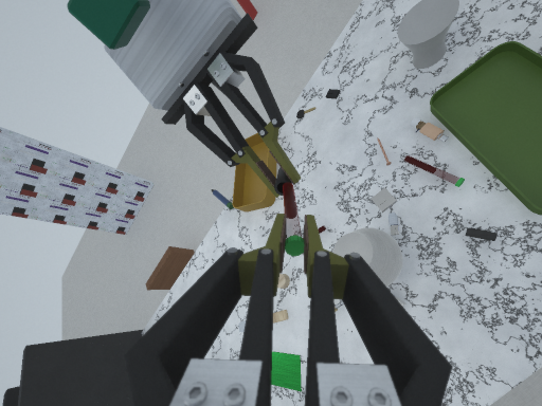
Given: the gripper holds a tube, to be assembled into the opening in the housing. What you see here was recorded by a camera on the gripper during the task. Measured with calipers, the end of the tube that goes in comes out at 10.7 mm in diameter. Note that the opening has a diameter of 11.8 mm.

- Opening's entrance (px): [283, 187]
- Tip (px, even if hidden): [288, 186]
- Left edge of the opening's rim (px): [277, 186]
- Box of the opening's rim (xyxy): [277, 182, 288, 193]
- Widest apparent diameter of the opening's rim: 12 px
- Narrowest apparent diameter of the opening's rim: 11 px
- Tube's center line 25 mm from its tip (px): [289, 198]
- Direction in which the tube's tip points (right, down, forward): [-0.08, -0.59, 0.80]
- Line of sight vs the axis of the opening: 23°
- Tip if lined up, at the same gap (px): [282, 188]
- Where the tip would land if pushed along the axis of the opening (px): [288, 186]
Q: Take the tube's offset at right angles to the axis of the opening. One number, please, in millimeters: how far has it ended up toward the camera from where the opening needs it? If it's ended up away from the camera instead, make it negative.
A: +2 mm
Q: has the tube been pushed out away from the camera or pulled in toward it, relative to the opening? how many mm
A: pulled in toward the camera, 2 mm
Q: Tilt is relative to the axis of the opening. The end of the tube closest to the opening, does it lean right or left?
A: It leans left.
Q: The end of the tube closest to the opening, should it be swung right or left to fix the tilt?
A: It should be swung right.
